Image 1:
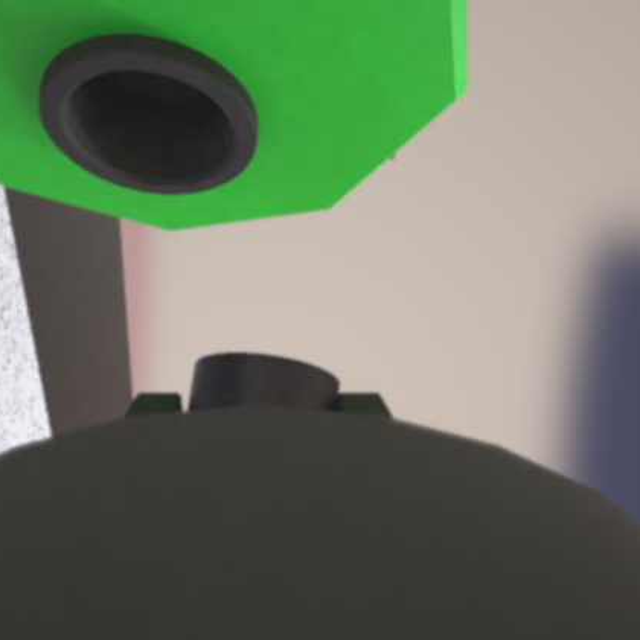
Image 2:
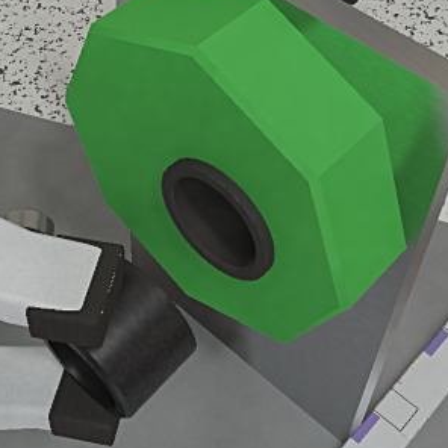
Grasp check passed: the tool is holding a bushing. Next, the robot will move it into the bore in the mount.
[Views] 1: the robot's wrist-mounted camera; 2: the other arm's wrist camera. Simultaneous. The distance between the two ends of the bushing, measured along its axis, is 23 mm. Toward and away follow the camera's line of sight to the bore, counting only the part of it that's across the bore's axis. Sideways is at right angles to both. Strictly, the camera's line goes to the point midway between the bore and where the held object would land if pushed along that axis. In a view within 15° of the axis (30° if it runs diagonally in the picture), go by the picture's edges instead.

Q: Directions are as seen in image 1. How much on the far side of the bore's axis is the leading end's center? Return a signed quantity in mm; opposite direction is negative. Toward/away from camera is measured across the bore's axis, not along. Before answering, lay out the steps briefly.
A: Image 1: leading end at (267, 376), bore at (150, 136)
Image 2: leading end at (147, 303), bore at (211, 224)
Let g be the gap along the axis, d the offset away from image 1's camera, and s the offset to the right in image 1
s ≈ 27.4 mm
In image 1 it looks 43.0 mm out along the axis: 0.82 g + 0.56 d - 0.07 s = 43.0
In image 2 it looks 4.3 mm across the axis (down is positive): 0.92 d - 0.39 s = 4.3
Solving: g = 43.7 mm, d = 16.3 mm
Answer: 16.3
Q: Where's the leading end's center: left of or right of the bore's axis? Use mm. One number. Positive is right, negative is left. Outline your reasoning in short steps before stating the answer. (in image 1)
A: Leading end at (267, 376), bore at (150, 136)
Gap along the axis ≈ 43.4 mm
Pushed straight in, it lands at (275, 194)
Its miss has a component of 127.7 px right
Scale that way ≈ 4.66 px/mm
Offset = 127.7 / 4.66 = 27.4 mm
Answer: 27.4
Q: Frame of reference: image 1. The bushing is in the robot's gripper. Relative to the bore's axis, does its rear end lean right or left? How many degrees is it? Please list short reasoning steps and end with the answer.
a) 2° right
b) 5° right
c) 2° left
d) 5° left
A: Leading end at (267, 376)
10 mm back along its center line: (260, 421)
If it were straight, that would be at (265, 421)
The difference has a component of 4.1 px left
At about 4.58 px/mm, that's 4.1 / 4.58 = 0.9 mm
Its rear end leans asin(0.9 / 10) = 5° that way, so its leading end points right
Answer: d
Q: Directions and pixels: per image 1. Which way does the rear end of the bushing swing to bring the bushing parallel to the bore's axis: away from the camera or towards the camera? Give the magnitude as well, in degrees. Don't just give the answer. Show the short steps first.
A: Leading end at (267, 376)
10 mm back along its center line: (260, 421)
If it were straight, that would be at (265, 421)
The difference has a component of 0.1 px away from the camera
At about 1.05 px/mm, that's 0.1 / 1.05 = 0.1 mm
Its rear end leans asin(0.1 / 10) = 1° that way, so its leading end points towards the camera
Answer: Towards, 1°
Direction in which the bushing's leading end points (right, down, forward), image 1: [0.14, -0.98, 0.15]
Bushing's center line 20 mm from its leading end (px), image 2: (87, 361)
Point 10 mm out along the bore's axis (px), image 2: (188, 244)
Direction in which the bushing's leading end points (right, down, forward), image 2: [0.68, -0.59, 0.43]
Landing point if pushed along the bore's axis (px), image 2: (262, 201)
